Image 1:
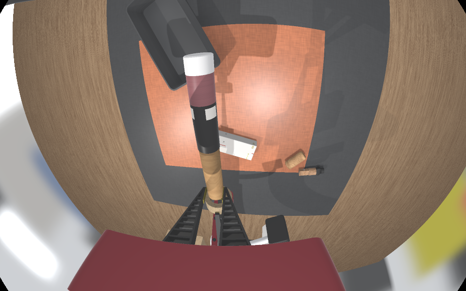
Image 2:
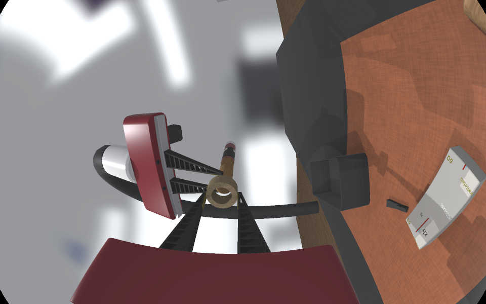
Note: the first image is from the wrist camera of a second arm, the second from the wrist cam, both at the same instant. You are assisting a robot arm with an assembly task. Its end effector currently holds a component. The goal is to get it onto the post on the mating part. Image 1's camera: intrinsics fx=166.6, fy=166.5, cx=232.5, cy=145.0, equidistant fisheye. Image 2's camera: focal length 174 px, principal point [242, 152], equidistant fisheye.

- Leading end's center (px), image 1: [218, 196]
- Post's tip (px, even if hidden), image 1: [216, 194]
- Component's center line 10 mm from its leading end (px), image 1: [219, 201]
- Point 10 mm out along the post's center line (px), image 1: [217, 200]
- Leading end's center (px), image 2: [222, 188]
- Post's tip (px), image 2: [223, 188]
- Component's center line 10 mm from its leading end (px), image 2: [221, 194]
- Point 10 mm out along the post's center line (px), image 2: [222, 194]
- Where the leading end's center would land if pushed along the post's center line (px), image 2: [223, 186]
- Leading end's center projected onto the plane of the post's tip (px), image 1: [218, 195]

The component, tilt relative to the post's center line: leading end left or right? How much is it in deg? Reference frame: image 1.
0°

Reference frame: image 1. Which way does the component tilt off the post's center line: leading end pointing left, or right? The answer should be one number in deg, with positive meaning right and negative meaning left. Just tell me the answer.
0
